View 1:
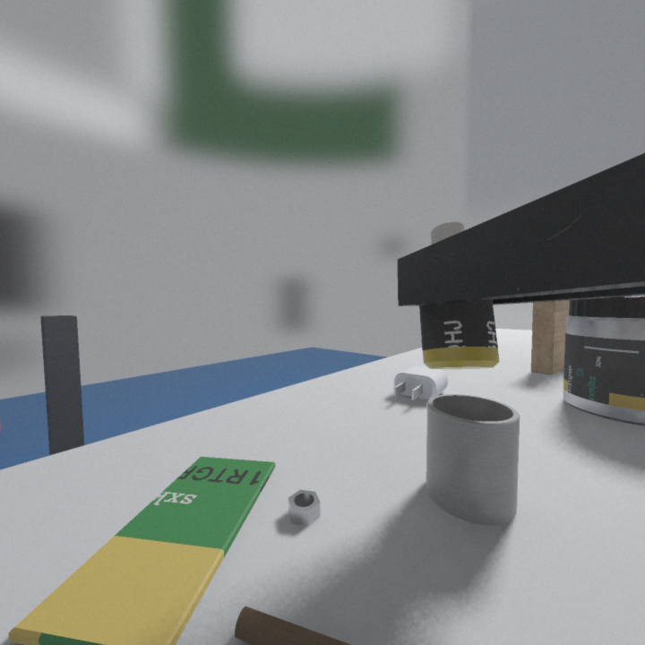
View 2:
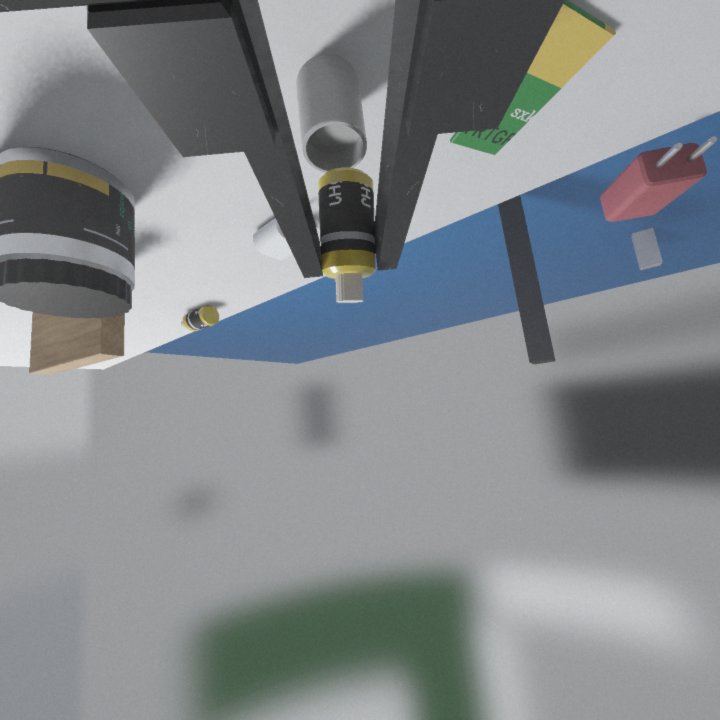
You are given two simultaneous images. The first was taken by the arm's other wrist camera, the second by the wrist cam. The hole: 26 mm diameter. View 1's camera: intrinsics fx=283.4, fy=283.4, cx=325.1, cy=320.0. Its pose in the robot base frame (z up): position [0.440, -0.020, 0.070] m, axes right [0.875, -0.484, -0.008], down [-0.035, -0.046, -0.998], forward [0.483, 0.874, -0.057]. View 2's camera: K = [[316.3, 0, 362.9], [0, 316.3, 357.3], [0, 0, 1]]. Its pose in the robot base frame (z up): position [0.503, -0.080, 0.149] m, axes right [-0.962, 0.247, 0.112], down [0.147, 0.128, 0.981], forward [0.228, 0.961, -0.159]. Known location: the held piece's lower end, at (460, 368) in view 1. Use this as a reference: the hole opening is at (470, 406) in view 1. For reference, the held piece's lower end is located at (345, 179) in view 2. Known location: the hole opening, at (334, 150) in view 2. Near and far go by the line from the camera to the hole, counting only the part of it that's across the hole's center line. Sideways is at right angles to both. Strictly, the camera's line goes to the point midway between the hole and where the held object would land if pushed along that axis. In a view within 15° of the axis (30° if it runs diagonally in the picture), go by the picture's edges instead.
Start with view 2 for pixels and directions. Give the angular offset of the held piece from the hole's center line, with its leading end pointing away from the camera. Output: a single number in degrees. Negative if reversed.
-14
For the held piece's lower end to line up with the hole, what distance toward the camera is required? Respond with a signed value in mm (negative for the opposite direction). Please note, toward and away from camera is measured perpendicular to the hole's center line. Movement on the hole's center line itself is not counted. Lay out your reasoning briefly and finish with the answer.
View 2: leading end at (345, 179), hole at (334, 150)
View 1: leading end at (460, 368), hole at (470, 406)
Let g be the gap along the axis, d the offset away from view 2's camera, and s the offset to the right in view 2
s ≈ 3.3 mm
In view 2 it looks 11.3 mm out along the axis: 0.73 g + 0.68 d - 0.01 s = 11.3
In view 1 it looks -3.6 mm across the axis (right is positive): -0.68 d - 0.73 s = -3.6
Solving: g = 13.9 mm, d = 1.8 mm
Answer: 1.8
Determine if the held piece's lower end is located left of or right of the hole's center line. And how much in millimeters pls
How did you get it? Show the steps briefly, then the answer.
Leading end at (345, 179), hole at (334, 150)
Gap along the axis ≈ 13.9 mm
Pushed straight in, it lands at (342, 152)
Its miss has a component of 7.3 px right
Scale that way ≈ 2.2 px/mm
Offset = 7.3 / 2.2 = 3.3 mm
Answer: right, 3.3 mm
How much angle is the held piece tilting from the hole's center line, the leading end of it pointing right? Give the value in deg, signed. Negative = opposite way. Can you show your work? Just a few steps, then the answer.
Leading end at (345, 179)
50 mm back along its center line: (349, 291)
If it were straight, that would be at (357, 284)
The difference has a component of 9.1 px left
At about 2.25 px/mm, that's 9.1 / 2.25 = 4.0 mm
Its back end leans asin(4.0 / 50) = 5° that way, so its leading end points right
Answer: 5
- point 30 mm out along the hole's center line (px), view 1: (472, 323)
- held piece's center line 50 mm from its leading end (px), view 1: (448, 240)
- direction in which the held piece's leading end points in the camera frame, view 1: [0.00, 0.98, -0.21]
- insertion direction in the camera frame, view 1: [0.01, 1.00, 0.06]
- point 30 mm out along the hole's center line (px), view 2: (341, 210)
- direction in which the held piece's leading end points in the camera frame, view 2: [-0.03, -1.00, -0.09]
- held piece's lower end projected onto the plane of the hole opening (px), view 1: (459, 406)
